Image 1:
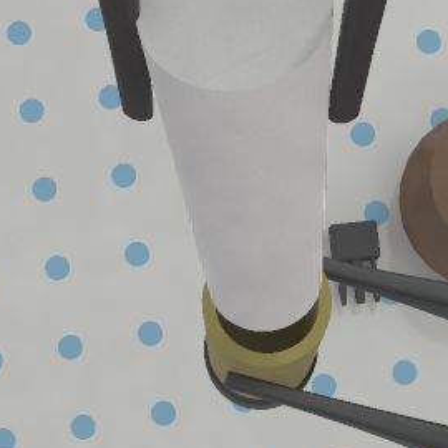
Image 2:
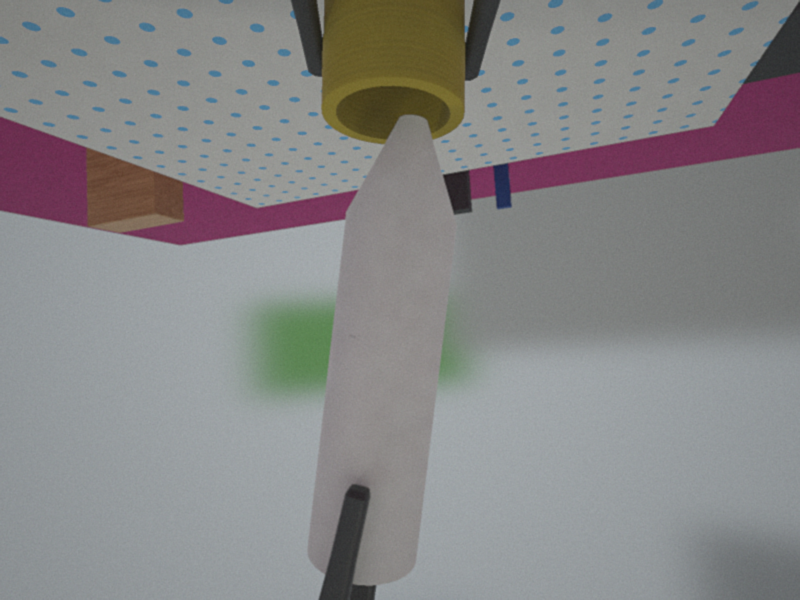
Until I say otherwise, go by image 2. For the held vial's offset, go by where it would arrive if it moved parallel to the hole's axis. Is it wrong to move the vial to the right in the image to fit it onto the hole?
Yes

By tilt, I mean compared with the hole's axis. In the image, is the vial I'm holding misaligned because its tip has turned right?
Yes

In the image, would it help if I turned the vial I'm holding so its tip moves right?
No

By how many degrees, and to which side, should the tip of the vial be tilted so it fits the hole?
6.0° to the left

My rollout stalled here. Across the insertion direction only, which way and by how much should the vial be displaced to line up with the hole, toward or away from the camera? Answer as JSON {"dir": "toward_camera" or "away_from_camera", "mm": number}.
{"dir": "away_from_camera", "mm": 1.4}

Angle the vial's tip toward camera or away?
away
